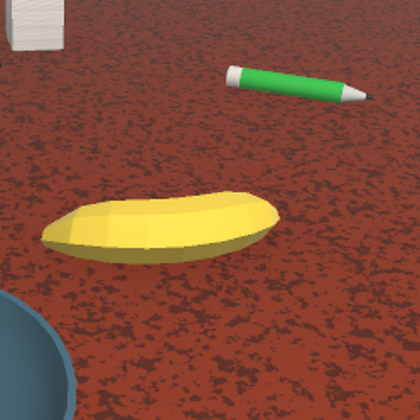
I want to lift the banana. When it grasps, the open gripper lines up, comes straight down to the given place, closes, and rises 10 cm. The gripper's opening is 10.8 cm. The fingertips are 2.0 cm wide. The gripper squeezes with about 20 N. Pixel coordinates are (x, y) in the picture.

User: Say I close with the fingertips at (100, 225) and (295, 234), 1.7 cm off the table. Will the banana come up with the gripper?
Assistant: No.
